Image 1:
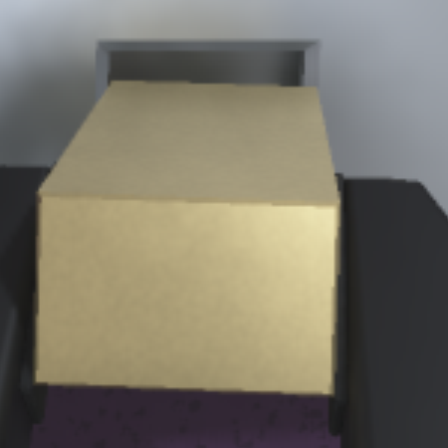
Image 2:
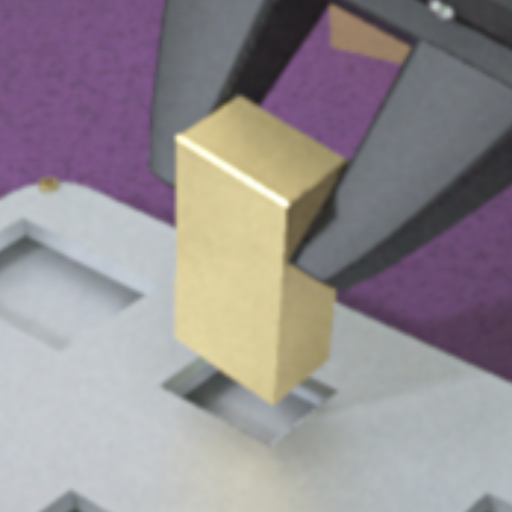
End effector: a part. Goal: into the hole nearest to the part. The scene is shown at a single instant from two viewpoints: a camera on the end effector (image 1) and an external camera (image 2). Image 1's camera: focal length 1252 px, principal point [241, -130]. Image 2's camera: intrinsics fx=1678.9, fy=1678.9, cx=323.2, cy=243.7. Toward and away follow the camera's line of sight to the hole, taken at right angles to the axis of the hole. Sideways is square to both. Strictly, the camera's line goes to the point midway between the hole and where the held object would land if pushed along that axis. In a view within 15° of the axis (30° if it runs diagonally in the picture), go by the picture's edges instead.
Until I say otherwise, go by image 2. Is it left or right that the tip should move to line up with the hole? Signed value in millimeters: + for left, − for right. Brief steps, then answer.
Tip at [252, 350], hole at [248, 388]
Gap along the axis ≈ 8.7 mm
Pushed straight in, it lands at [255, 385]
Its miss has a component of 7.2 px right
Scale that way ≈ 5.22 px/mm
Offset = 7.2 / 5.22 = 1.4 mm
So: +1.4
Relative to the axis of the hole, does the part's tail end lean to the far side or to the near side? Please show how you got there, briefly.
If it were straight, the part would be seen about 52° from end-on
It's seen about 43° from end-on
Its tail end leans 52 - 43 = 9° to the near side, so its tip points to the far side
So: near side
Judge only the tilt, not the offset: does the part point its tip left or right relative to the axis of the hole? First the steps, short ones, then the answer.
Tip at [252, 350]
30 mm back along its center line: [257, 234]
If it were straight, that would be at [241, 217]
The difference has a component of 15.2 px right
At about 5.63 px/mm, that's 15.2 / 5.63 = 2.7 mm
Its tail end leans asin(2.7 / 30) = 5° that way, so its tip points left
So: left
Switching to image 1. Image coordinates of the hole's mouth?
[207, 117]
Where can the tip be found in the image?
[212, 148]
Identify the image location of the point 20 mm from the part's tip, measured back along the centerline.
[204, 194]
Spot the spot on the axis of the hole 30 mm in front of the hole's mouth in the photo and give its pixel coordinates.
[245, 194]
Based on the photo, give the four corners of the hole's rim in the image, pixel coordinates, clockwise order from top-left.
[109, 53], [307, 53], [302, 179], [106, 183]
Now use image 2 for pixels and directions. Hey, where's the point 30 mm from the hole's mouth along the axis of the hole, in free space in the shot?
[237, 260]
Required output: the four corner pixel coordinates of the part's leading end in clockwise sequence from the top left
[175, 339], [232, 296], [329, 360], [273, 407]
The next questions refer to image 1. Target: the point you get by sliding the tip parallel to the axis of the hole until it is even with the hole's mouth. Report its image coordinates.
[203, 128]
